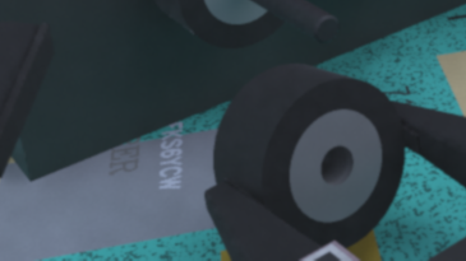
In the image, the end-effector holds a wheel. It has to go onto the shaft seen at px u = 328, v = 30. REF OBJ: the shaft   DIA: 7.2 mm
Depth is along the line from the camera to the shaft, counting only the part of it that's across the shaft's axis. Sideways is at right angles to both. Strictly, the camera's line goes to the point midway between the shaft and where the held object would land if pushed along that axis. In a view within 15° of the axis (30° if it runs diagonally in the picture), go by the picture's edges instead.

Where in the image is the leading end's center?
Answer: (284, 144)
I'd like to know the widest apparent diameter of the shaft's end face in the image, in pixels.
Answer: 24
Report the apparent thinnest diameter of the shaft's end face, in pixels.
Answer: 19
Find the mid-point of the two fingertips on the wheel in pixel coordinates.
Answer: (303, 150)
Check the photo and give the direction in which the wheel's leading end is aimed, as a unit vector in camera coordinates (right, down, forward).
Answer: [-0.63, -0.05, 0.77]
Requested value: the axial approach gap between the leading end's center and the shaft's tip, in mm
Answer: 6
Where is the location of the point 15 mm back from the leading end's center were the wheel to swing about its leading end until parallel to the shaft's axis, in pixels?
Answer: (318, 171)
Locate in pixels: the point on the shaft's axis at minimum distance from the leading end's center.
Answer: (341, 37)
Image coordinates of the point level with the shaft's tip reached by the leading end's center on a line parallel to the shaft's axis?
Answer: (272, 135)
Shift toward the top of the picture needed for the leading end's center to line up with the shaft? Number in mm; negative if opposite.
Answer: 28
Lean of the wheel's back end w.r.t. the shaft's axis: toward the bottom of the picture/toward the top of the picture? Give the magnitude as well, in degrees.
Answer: 10° up
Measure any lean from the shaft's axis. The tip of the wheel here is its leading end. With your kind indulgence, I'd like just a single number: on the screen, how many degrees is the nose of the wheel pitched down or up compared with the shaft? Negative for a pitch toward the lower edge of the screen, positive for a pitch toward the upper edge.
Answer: -10°
